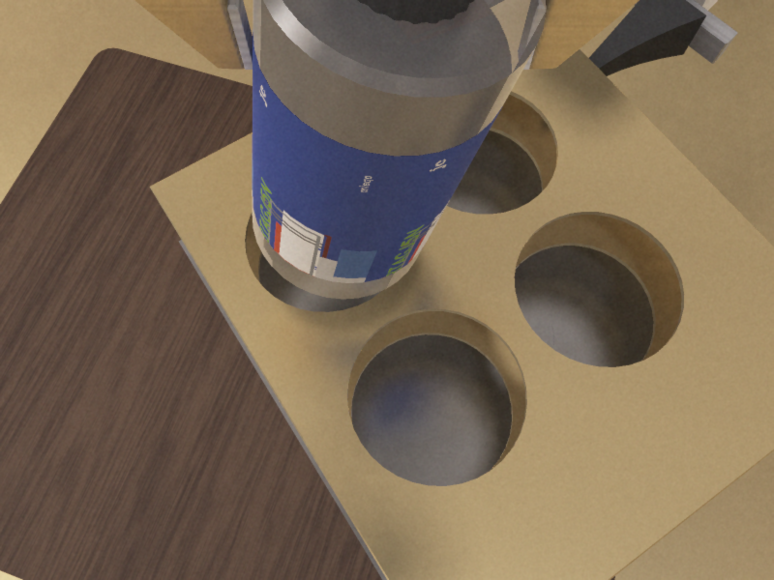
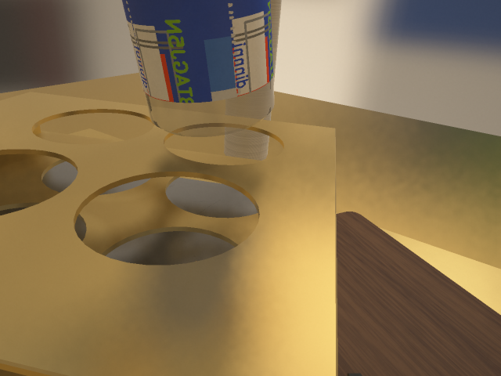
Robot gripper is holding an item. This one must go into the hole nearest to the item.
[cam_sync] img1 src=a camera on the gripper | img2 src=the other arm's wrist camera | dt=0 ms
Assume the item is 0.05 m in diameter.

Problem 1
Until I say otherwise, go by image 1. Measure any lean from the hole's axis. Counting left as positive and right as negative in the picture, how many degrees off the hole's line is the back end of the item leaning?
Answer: -11°
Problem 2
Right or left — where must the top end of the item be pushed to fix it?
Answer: It must be pushed to the left.
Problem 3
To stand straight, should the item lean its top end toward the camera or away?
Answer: away
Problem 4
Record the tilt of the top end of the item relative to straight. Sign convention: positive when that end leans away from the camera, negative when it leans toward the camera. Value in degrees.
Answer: -2°
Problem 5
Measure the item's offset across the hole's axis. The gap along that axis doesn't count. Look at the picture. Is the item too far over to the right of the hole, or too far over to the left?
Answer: right
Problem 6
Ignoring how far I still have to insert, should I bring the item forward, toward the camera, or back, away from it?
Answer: I should bring it back.
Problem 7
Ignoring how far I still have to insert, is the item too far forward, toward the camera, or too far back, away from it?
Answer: It's too far forward.
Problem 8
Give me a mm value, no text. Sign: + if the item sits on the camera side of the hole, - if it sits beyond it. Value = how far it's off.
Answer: 3.0
